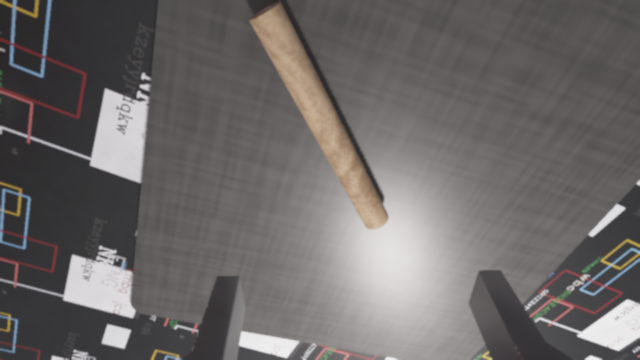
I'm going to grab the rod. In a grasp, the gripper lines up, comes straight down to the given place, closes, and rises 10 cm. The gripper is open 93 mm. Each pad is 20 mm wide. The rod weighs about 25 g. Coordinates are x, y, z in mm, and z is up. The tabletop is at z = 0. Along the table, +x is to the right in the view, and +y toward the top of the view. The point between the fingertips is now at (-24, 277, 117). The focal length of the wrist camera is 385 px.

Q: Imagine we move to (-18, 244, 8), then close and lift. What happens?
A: It's held firmly, and lifts cleanly.

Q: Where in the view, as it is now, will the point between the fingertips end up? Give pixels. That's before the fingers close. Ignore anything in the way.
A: (347, 195)
